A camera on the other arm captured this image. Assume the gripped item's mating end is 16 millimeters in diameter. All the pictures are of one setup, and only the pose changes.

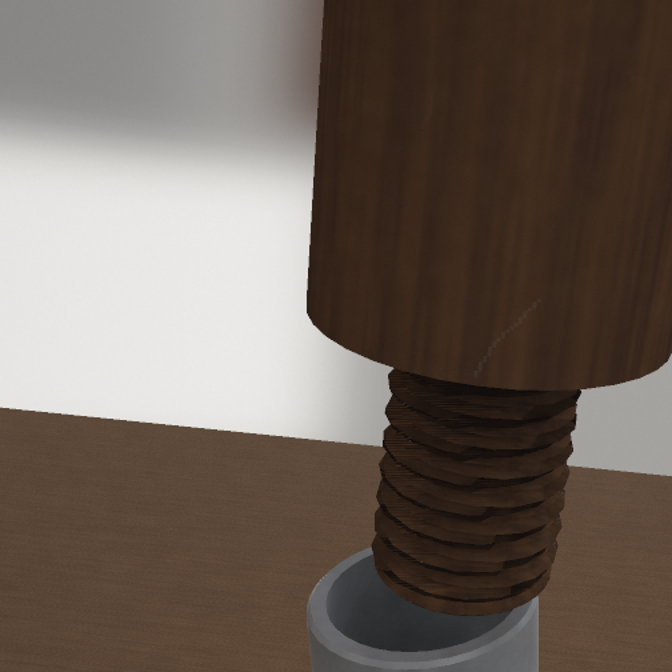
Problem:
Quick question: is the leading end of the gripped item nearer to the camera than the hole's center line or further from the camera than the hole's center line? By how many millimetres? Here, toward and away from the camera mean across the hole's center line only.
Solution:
Nearer, 3.3 mm
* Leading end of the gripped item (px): [463, 563]
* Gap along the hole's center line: 4.6 mm

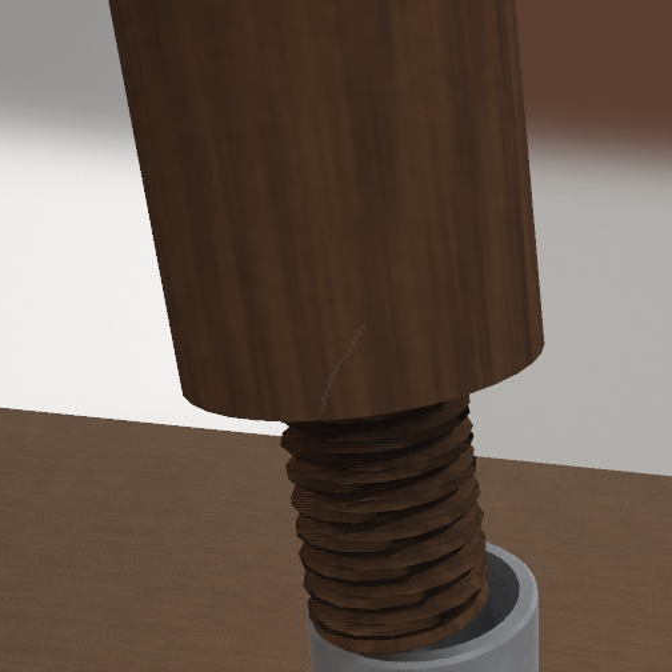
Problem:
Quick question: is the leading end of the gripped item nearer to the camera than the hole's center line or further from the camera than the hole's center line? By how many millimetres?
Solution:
Nearer, 2.7 mm
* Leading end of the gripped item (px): [402, 604]
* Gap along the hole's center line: 0.7 mm

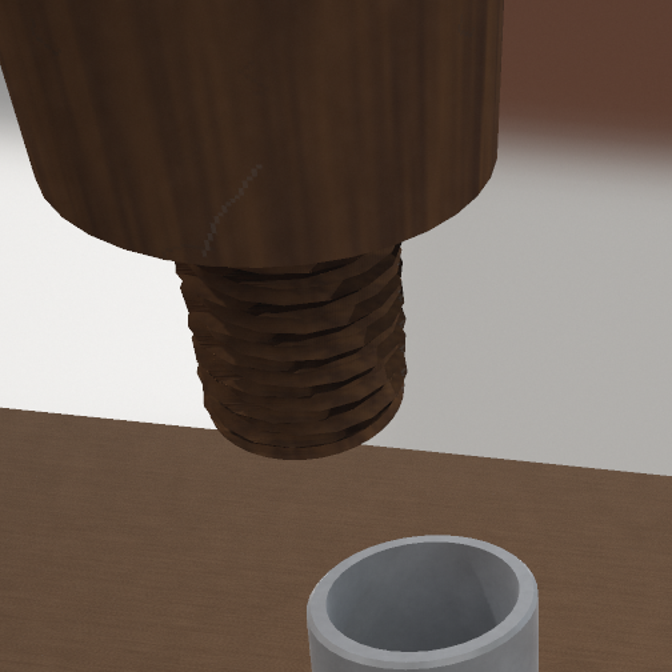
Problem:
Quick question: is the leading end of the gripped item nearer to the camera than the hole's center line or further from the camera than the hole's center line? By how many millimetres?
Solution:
Nearer, 1.4 mm
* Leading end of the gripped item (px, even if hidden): [308, 393]
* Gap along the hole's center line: 20.8 mm
